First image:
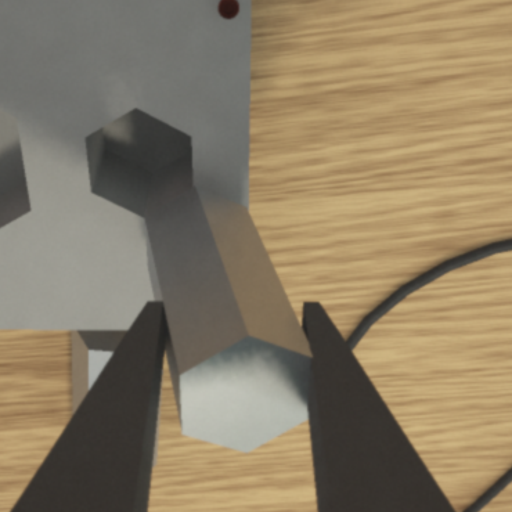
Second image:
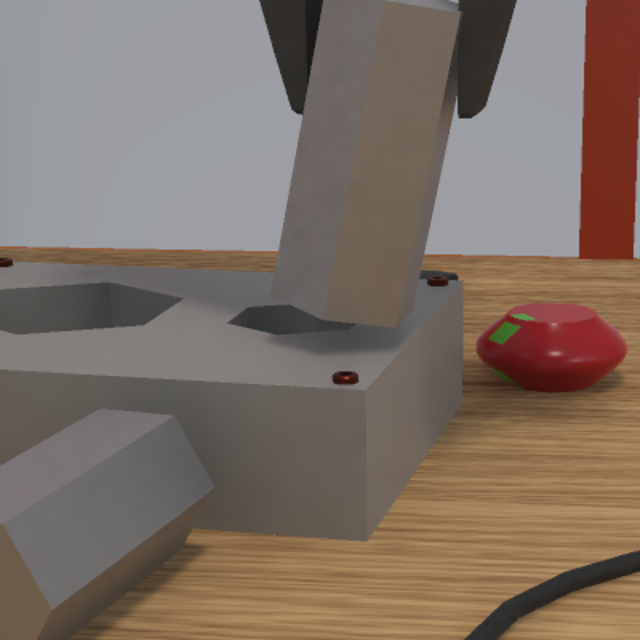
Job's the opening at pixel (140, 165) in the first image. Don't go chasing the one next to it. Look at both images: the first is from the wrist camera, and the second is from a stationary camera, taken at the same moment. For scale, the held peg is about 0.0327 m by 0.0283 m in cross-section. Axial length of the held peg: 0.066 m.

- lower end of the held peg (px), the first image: (196, 238)
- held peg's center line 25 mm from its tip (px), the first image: (212, 287)
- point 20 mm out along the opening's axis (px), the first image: (132, 200)
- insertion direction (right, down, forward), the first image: [0.05, -0.56, 0.83]
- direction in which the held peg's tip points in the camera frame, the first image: [-0.15, -0.54, 0.83]
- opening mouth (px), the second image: (297, 318)
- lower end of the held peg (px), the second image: (342, 303)
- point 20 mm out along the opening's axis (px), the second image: (295, 231)
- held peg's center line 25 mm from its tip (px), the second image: (363, 192)
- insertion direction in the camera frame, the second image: [0.01, 0.95, 0.31]
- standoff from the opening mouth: 8.2 mm
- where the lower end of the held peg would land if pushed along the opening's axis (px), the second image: (342, 340)
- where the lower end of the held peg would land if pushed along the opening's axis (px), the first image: (197, 223)
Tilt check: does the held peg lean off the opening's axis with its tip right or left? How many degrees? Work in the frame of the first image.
11.3° left
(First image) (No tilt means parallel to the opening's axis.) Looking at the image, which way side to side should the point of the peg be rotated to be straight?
Right
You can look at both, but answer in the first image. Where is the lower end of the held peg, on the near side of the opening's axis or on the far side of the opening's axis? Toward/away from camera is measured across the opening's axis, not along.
far side
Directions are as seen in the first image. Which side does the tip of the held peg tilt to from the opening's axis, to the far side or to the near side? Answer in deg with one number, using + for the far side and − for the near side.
2.4
